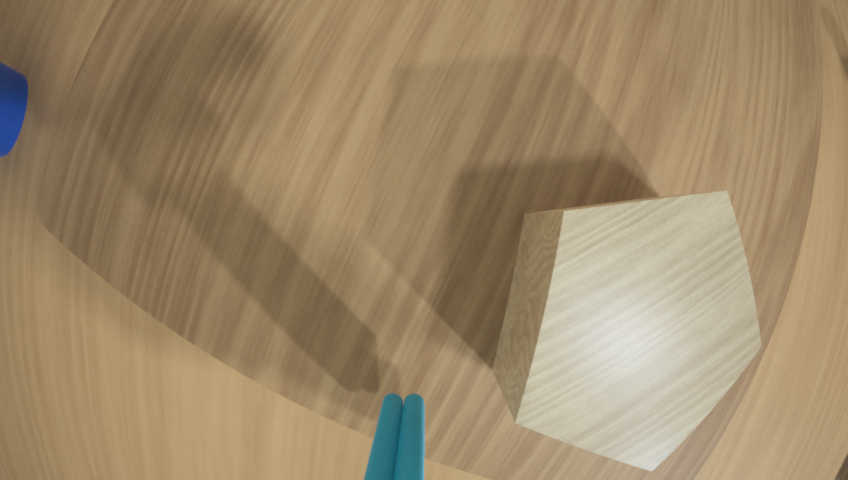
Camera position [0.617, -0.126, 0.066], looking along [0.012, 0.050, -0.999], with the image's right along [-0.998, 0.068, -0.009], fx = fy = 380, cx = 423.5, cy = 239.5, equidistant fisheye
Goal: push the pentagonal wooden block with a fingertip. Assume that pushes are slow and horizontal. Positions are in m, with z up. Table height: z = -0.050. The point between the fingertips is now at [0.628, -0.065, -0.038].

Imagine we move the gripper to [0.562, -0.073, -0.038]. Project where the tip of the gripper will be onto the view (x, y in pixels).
[611, 374]

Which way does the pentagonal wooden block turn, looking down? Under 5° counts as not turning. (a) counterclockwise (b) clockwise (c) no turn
a
